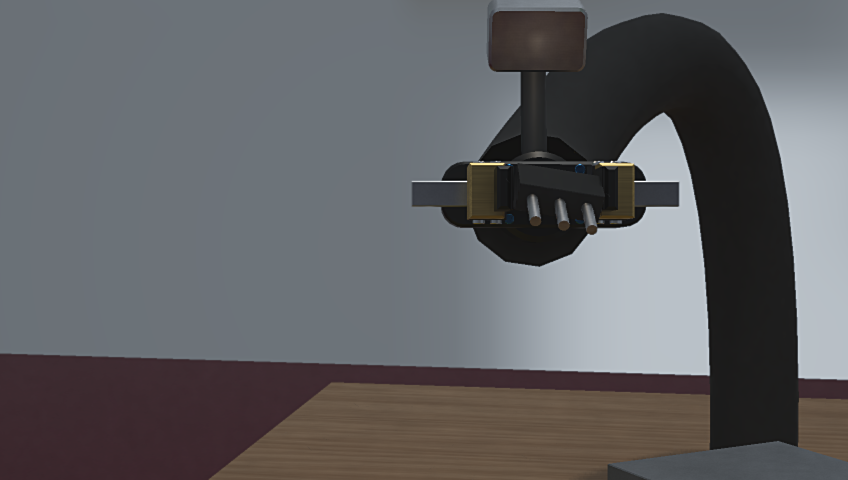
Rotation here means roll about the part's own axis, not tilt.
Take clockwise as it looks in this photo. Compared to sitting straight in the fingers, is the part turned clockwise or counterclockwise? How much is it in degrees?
Clockwise, 10 degrees
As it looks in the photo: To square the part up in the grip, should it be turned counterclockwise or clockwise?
Counterclockwise
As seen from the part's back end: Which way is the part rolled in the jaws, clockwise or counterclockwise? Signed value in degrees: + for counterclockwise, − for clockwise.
10
